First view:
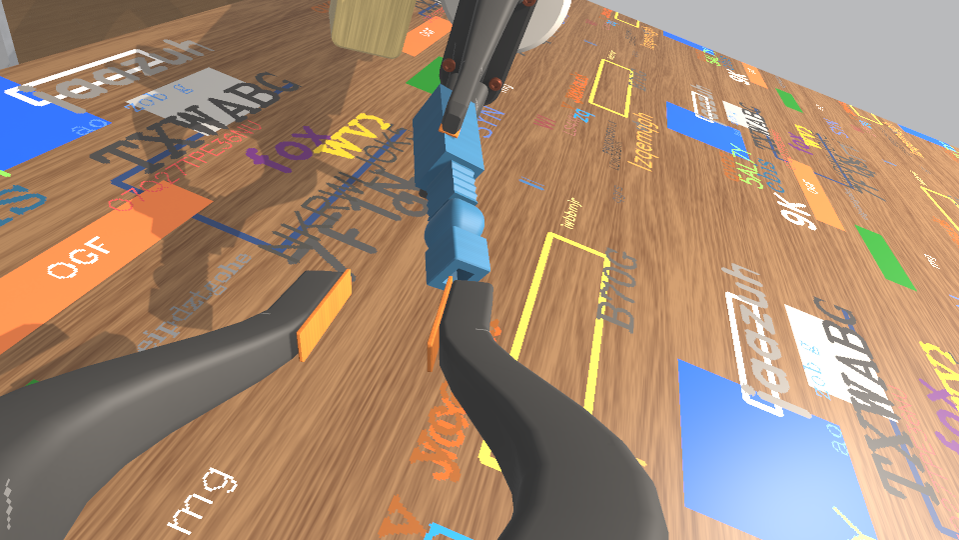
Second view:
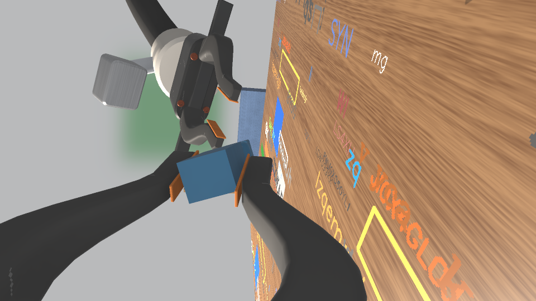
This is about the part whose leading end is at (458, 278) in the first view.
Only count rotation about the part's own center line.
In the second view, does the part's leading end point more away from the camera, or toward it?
Away

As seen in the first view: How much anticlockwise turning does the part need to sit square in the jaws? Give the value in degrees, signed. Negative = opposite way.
+19.5

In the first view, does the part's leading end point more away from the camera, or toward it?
Toward
